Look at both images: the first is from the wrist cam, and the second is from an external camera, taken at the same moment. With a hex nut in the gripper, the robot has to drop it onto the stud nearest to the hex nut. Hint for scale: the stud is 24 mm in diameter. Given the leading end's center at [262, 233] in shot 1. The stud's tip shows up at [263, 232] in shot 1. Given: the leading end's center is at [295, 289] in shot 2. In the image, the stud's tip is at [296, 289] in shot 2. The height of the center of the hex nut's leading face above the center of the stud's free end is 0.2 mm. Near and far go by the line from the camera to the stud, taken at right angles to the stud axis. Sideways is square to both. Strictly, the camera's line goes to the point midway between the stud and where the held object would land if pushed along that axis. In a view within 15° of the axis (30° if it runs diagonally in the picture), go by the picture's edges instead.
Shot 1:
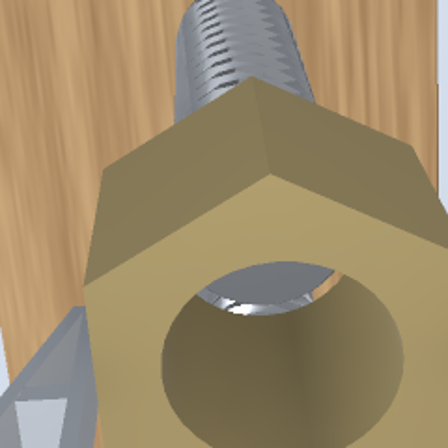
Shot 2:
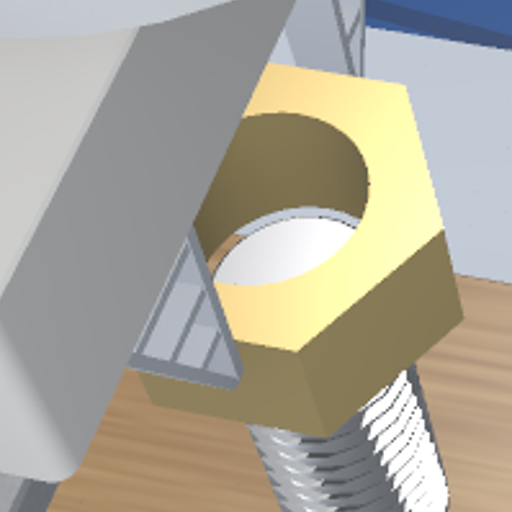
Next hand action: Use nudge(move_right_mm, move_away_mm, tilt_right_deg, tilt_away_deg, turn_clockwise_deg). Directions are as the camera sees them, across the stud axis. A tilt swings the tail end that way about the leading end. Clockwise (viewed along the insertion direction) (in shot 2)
nudge(0.1, 0.1, 0, 0, 0)
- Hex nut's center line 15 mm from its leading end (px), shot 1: [276, 324]
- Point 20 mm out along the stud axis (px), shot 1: [282, 361]
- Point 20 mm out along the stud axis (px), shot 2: [266, 199]
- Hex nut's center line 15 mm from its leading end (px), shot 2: [272, 222]
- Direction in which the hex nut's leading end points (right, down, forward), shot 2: [0.01, 0.64, 0.77]
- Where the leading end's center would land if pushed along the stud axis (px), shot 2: [295, 290]
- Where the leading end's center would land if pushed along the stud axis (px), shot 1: [262, 232]

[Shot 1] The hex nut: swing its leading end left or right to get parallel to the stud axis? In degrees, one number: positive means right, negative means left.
0.2

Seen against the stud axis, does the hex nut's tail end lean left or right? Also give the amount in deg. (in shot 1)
Right, 0.2°
